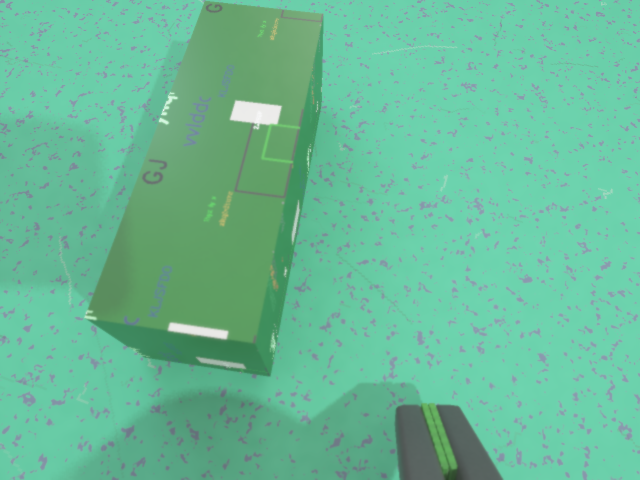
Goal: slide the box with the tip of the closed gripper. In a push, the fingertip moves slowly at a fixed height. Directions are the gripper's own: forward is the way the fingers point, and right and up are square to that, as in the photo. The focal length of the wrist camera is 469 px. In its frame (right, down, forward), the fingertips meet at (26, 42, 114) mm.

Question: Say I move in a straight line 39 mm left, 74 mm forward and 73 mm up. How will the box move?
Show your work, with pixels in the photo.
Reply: The push goes from (426, 413) to (280, 89).
In the photo, it goes mostly up.
The center of mass is at (236, 180). Projected to the push's height, it's at (239, 193).
The push's line passes right of the center of mass.
Pushing up, right of the center of mass, turns it counterclockwise.
Answer: It slides, and turns counterclockwise by about 10° (seen from above).
